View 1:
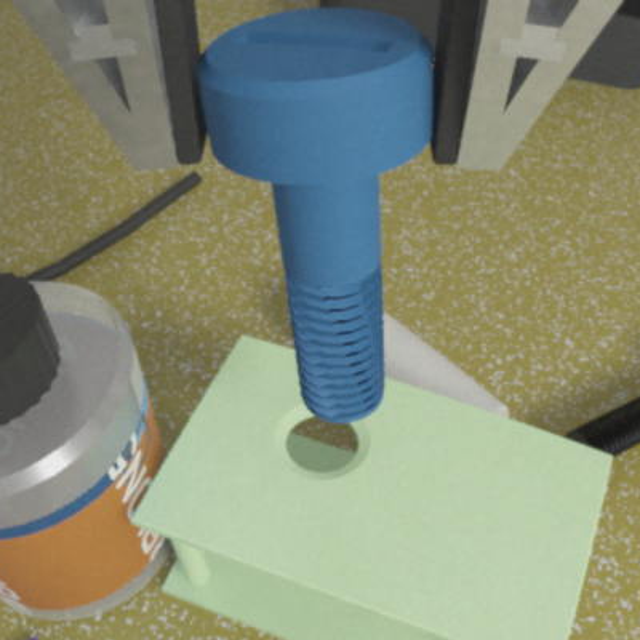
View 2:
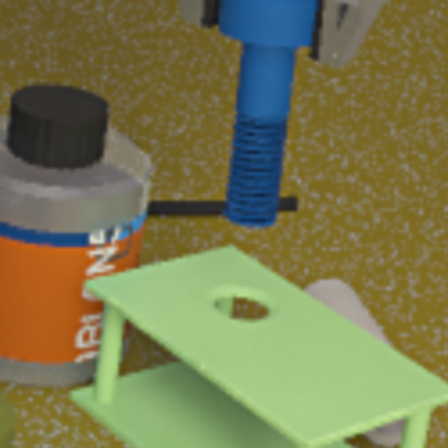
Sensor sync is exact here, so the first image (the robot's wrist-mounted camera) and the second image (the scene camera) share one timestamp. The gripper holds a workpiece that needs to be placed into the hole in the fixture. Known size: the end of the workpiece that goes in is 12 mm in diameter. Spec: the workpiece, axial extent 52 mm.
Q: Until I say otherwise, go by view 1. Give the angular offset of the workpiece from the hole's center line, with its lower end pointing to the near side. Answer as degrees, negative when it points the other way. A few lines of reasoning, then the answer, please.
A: Lower end at (343, 393)
50 mm back along its center line: (314, 57)
If it were straight, that would be at (354, 71)
The difference has a component of 15.4 px to the far side
At about 4.47 px/mm, that's 15.4 / 4.47 = 3.4 mm
Its rear end leans asin(3.4 / 50) = 4° that way, so its lower end points to the near side
Final answer: 4
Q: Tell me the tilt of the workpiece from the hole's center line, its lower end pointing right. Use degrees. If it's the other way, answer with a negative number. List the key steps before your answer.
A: Lower end at (343, 393)
50 mm back along its center line: (314, 57)
If it were straight, that would be at (354, 71)
The difference has a component of 40.6 px left
At about 10.63 px/mm, that's 40.6 / 10.63 = 3.8 mm
Its rear end leans asin(3.8 / 50) = 4° that way, so its lower end points right
Final answer: 4
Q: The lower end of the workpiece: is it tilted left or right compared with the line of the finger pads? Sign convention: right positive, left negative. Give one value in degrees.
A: 4
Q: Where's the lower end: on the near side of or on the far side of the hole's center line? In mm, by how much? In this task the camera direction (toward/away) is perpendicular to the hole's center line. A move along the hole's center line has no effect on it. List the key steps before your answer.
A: View 1: lower end at (343, 393), hole at (322, 438)
View 2: lower end at (250, 218), hole at (242, 303)
Let g be the gap along the axis, d the offset away from view 1's camera, and s the offset to the right in view 1
s ≈ 3.1 mm
In view 1 it looks 6.4 mm out along the axis: 0.57 g + 0.82 d - 0.02 s = 6.4
In view 2 it looks 18.2 mm out along the axis: 0.89 g + 0.42 d - 0.18 s = 18.2
Solving: g = 25.8 mm, d = -10.1 mm
Final answer: 10.1 mm to the near side
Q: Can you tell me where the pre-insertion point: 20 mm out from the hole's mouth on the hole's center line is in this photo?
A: (322, 365)
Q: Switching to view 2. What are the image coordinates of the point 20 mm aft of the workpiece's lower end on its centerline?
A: (260, 131)
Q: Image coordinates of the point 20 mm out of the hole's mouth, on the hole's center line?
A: (255, 223)
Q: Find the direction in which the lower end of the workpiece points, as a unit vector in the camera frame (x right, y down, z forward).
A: [-0.09, 0.97, 0.22]
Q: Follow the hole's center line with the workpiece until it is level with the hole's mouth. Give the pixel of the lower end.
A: (233, 323)
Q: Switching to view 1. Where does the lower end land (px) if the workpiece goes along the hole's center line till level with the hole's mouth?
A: (339, 488)
